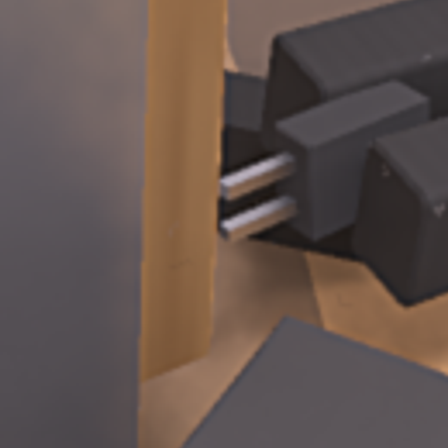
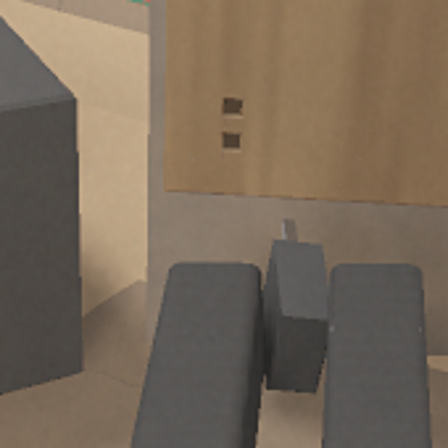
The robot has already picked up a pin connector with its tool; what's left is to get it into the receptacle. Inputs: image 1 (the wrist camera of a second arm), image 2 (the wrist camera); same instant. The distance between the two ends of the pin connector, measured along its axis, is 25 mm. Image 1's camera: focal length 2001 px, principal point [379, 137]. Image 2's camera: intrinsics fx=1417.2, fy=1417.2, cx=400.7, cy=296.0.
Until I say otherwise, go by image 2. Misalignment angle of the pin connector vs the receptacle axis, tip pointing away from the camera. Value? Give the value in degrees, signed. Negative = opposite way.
0

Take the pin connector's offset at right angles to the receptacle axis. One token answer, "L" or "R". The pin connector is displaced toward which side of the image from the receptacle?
R

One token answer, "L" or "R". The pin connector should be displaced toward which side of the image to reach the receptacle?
L

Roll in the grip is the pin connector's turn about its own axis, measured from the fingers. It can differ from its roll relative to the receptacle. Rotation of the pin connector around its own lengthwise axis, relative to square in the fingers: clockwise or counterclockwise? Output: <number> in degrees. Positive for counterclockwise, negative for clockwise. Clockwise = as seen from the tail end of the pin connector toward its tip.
-12

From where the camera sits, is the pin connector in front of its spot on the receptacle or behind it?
behind

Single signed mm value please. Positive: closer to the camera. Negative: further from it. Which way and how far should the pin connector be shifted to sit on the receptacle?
10.4

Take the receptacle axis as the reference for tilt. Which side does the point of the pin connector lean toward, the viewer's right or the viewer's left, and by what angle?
The viewer's left, 4°

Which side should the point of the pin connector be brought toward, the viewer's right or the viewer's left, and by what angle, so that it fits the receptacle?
The viewer's right, 4°

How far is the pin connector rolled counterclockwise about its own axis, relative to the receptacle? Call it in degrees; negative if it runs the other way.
-6

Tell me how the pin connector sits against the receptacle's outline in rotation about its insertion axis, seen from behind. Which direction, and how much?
Clockwise, 6 degrees
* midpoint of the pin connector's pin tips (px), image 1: [224, 212]
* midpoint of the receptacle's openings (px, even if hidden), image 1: [166, 205]
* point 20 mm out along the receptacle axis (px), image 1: [344, 142]
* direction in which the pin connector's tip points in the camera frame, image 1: [-0.76, 0.32, -0.57]
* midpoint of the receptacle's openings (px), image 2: [232, 125]
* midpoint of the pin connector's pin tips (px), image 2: [284, 241]
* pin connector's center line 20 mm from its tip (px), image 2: [296, 331]
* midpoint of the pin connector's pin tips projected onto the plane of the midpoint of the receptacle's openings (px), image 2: [284, 195]
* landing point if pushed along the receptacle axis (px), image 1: [122, 249]
